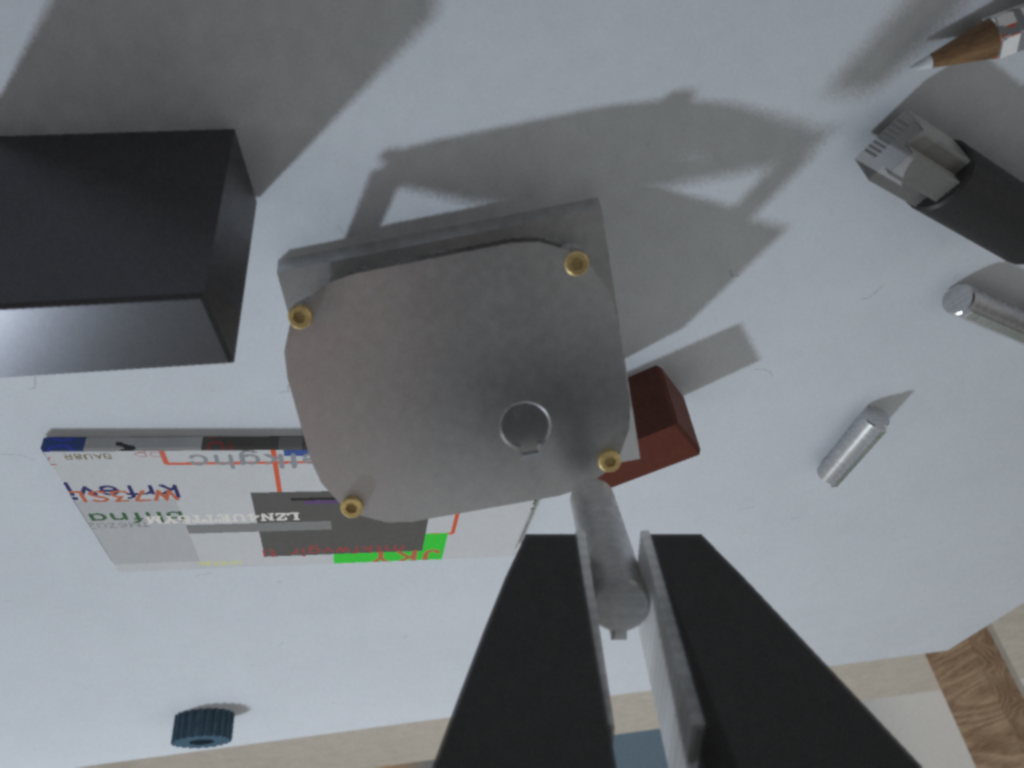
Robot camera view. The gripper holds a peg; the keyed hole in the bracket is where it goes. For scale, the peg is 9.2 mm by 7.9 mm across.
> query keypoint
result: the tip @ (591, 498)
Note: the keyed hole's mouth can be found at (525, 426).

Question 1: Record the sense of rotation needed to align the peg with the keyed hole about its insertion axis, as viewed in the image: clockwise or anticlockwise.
anticlockwise
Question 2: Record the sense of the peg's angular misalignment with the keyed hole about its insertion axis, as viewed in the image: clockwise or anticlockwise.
clockwise
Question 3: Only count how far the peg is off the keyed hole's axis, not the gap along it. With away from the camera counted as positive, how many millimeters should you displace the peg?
-12.2 mm
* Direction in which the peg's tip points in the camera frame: [0.00, -0.25, 0.97]
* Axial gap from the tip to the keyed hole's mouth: 9.2 mm
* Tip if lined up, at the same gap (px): (526, 443)
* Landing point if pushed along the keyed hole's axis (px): (586, 478)
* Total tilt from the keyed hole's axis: 1°
